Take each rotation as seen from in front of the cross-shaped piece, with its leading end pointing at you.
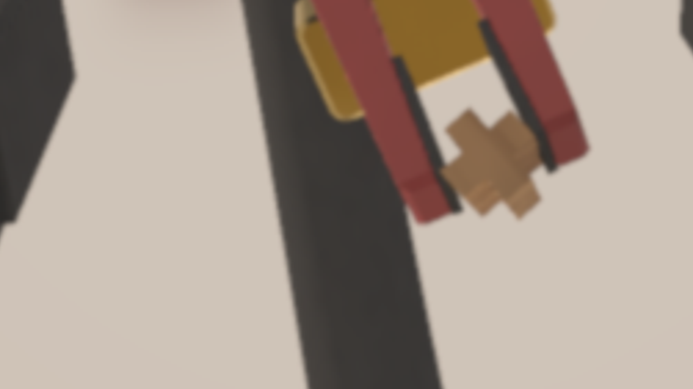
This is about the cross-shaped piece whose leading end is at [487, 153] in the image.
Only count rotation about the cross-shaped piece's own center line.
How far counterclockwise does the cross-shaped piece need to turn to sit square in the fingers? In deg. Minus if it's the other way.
-17.5
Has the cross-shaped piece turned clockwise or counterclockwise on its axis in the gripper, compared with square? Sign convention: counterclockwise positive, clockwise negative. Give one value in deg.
+17.5
